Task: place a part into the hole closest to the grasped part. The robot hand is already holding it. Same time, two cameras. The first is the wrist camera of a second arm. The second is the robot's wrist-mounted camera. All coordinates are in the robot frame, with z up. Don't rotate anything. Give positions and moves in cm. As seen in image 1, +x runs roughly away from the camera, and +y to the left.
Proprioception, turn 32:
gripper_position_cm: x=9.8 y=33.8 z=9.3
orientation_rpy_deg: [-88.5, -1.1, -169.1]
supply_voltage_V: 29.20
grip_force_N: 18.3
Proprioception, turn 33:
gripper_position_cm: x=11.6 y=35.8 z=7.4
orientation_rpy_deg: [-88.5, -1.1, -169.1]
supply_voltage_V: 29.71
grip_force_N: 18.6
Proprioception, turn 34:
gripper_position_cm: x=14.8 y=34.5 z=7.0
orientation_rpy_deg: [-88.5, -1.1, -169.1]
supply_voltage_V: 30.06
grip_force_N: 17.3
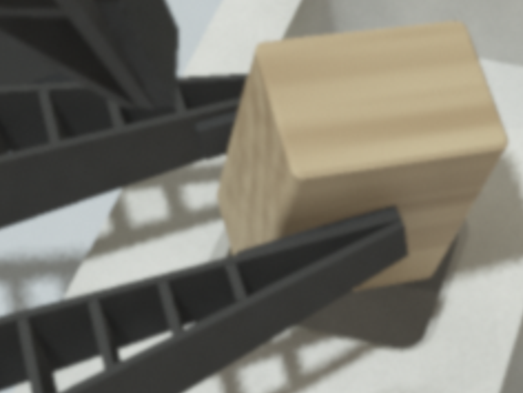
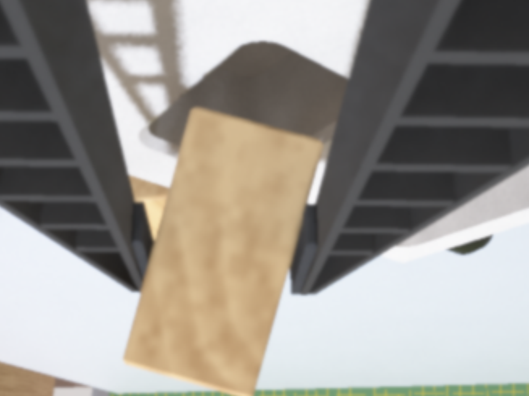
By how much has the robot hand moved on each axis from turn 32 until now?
x=5.0 y=0.7 z=-2.3
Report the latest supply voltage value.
30.06 V
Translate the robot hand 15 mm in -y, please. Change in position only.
x=0.0 y=-1.5 z=0.0
